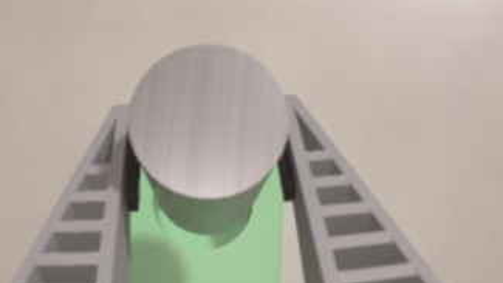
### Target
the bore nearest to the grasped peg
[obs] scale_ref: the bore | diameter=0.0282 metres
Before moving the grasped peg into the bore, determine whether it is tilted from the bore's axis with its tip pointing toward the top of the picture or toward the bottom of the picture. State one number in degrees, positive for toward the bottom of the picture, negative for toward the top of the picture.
2
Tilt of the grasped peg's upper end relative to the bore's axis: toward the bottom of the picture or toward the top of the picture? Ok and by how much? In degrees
up, 2 degrees
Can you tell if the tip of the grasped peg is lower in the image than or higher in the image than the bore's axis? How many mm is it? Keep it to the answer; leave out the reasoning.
higher, 0.6 mm
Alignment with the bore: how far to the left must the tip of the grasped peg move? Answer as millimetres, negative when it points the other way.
1.4
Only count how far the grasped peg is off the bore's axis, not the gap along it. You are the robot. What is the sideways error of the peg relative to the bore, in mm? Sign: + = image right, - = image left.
+1.4 mm
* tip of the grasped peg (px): (206, 184)
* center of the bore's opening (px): (202, 200)
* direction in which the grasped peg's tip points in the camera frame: [-0.06, 0.38, 0.92]
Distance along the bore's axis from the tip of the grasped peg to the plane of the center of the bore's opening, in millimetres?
Can't tell exactly from nearly end-on: probably 26 to 45 mm. A look from the side would settle it.
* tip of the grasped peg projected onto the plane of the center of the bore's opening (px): (207, 198)
